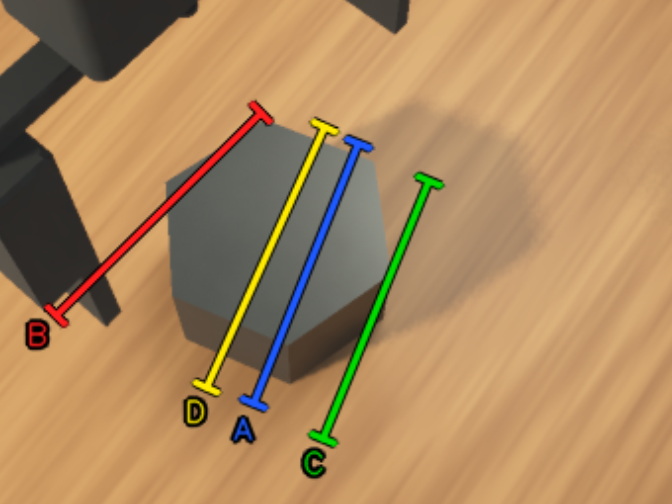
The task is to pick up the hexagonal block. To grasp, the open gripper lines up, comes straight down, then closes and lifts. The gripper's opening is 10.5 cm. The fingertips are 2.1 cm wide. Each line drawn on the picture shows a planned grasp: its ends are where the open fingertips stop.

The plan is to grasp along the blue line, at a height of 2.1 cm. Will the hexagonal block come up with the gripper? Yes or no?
Yes
